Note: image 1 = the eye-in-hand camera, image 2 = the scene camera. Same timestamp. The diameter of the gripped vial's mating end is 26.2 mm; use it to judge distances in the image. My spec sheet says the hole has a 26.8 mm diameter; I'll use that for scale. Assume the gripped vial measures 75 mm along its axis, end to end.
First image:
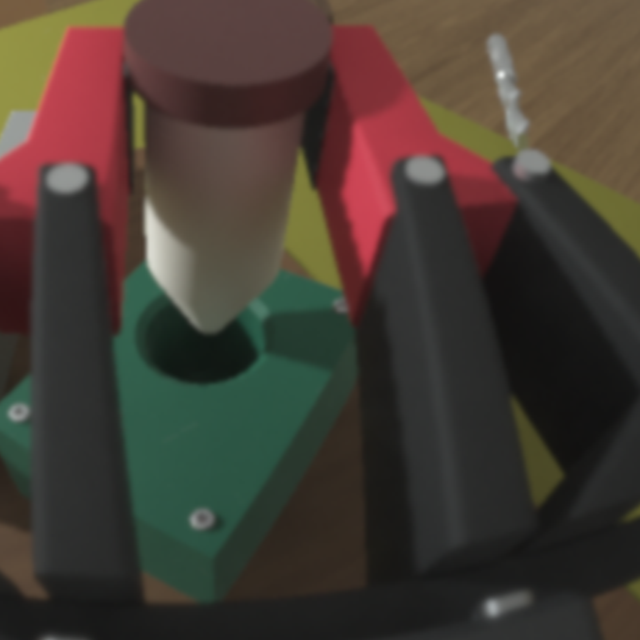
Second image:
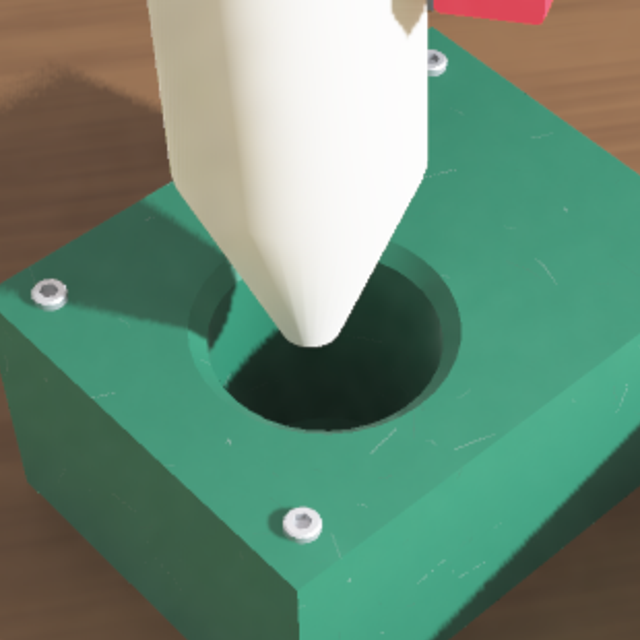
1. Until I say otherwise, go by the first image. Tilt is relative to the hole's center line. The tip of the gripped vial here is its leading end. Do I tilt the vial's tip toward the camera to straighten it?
Yes.
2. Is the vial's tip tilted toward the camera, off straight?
No.
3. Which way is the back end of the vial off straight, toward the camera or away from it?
Toward the camera, by 5.5°.
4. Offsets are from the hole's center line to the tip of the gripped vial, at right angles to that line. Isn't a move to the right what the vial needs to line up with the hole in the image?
No
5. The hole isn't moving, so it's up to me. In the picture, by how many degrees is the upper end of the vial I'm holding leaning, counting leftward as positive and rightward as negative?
-3.5°
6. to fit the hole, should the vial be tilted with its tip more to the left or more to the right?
right
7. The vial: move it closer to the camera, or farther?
Closer
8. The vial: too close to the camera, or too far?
Too far
